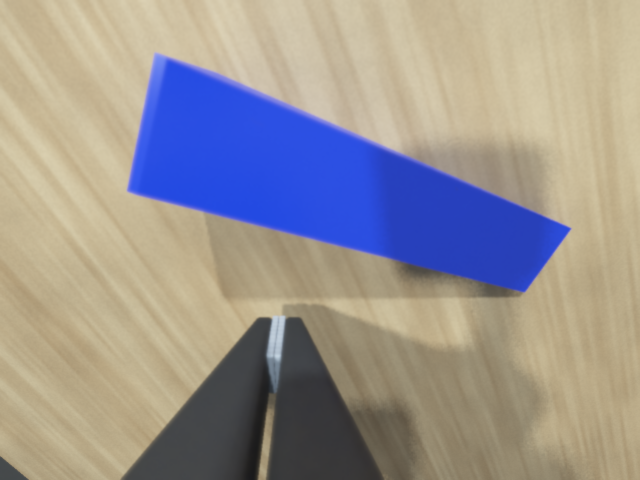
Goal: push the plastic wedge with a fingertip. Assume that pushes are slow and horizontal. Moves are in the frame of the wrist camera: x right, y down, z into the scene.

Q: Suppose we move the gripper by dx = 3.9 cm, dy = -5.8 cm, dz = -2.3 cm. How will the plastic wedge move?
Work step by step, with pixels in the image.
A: The push goes from [280, 333] to [425, 130].
In the image, it goes mostly up.
The center of mass is at [342, 183].
The push's line passes right of the center of mass.
Pushing up, right of the center of mass, turns it counterclockwise.
Answer: It slides, and turns counterclockwise by about 30° (seen from above).

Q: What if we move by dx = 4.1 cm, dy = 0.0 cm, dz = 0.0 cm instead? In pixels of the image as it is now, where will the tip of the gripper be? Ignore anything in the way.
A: [407, 333]

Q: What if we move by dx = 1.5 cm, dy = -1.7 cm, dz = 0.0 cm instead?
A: [327, 278]
